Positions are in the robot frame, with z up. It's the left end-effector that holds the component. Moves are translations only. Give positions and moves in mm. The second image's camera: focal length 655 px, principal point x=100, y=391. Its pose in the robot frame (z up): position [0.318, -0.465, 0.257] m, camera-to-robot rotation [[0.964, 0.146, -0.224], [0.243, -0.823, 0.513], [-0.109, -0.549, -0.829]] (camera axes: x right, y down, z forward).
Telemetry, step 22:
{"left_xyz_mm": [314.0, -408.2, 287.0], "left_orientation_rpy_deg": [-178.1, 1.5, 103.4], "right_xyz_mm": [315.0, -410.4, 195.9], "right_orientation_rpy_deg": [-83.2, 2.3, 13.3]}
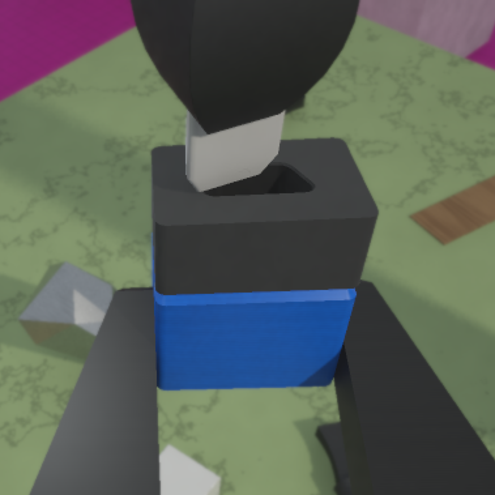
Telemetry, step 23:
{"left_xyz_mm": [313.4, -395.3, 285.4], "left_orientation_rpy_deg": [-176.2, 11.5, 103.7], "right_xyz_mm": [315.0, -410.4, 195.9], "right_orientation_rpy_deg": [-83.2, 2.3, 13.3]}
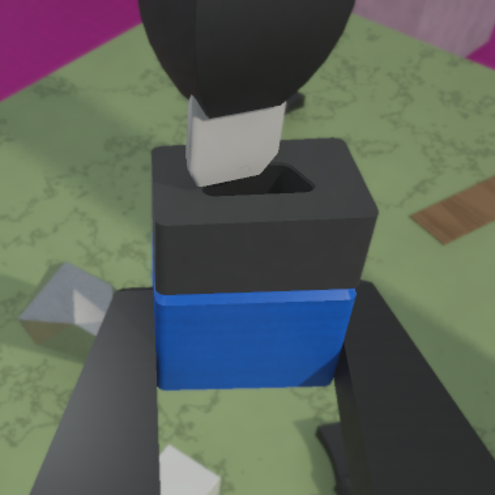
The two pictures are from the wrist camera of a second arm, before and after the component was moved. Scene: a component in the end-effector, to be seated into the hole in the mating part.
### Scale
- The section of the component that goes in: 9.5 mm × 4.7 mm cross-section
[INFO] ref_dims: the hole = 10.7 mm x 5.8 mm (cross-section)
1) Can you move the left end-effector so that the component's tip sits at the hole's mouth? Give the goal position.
[316.7, -394.4, 284.3]
